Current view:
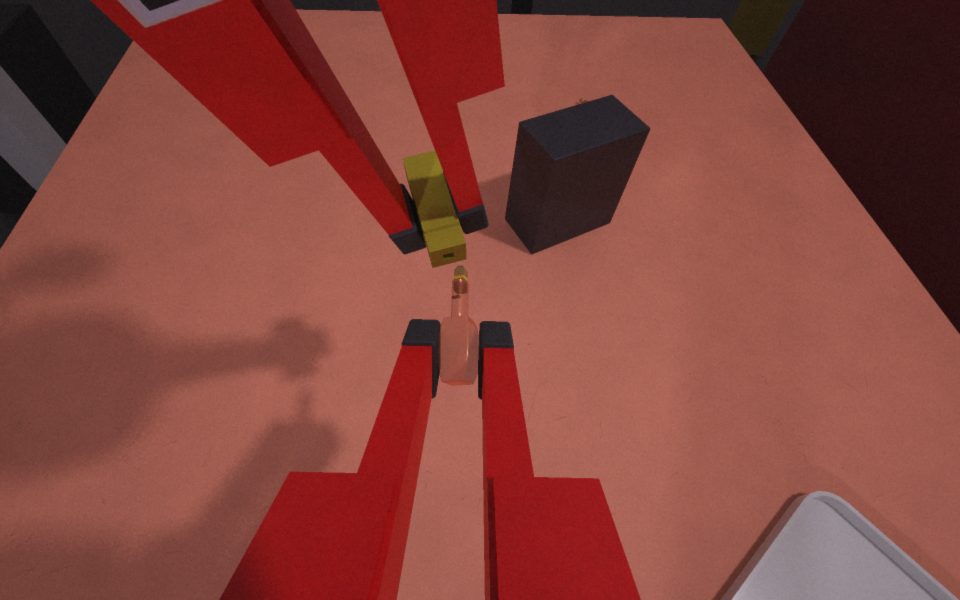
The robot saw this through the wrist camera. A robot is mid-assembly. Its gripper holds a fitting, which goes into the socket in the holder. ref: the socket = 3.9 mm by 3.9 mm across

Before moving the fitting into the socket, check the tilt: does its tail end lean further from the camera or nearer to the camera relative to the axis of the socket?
nearer
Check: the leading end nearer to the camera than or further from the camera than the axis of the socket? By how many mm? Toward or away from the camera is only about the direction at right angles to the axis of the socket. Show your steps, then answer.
Leading end at (461, 266), socket at (448, 256)
Gap along the axis ≈ 6.0 mm
Pushed straight in, it lands at (456, 251)
Its miss has a component of 2.6 px nearer to the camera
Scale that way ≈ 1.28 px/mm
Offset = 2.6 / 1.28 = 2.0 mm
=> nearer, 2.0 mm
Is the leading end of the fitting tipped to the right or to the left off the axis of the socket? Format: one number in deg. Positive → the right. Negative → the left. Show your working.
Leading end at (461, 266)
30 mm back along its center line: (458, 354)
If it were straight, that would be at (487, 350)
The difference has a component of 28.2 px to the left
At about 3.21 px/mm, that's 28.2 / 3.21 = 8.8 mm
Its tail end leans asin(8.8 / 30) = 17° that way, so its leading end points to the right
=> 17
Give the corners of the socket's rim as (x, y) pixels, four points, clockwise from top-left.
(442, 254), (454, 252), (454, 257), (443, 259)
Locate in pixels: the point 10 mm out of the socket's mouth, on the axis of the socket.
(456, 281)
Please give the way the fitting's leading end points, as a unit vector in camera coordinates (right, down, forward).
[0.01, -0.93, 0.36]
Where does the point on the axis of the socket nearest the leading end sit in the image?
(453, 271)
